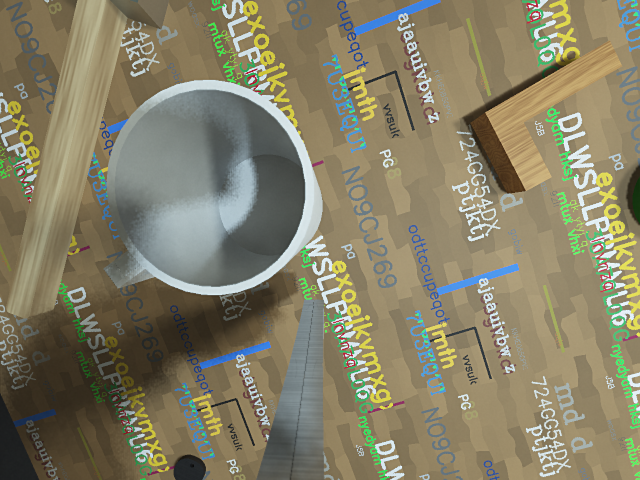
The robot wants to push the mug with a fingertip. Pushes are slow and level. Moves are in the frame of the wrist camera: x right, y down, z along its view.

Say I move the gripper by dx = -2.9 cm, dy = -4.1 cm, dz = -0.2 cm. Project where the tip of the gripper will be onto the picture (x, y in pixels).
(268, 243)

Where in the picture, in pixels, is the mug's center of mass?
(245, 207)

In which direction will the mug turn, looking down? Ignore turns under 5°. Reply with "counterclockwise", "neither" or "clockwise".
neither
